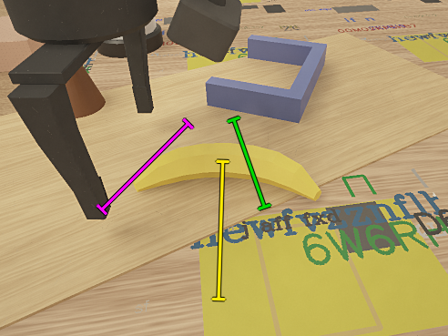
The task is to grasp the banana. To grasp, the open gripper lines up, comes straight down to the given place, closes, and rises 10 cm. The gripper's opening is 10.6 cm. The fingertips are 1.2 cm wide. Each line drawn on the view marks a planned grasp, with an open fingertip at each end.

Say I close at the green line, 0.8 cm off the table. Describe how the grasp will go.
It's held firmly, and lifts cleanly.
